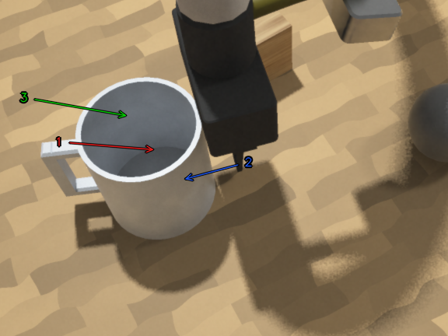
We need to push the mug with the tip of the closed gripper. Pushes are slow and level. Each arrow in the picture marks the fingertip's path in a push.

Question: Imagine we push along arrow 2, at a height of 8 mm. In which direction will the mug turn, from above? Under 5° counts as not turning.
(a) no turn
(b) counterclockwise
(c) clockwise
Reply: a

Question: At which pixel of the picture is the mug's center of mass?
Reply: (145, 167)

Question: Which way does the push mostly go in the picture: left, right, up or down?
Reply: left

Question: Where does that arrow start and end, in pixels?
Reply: From (237, 164) to (185, 178)
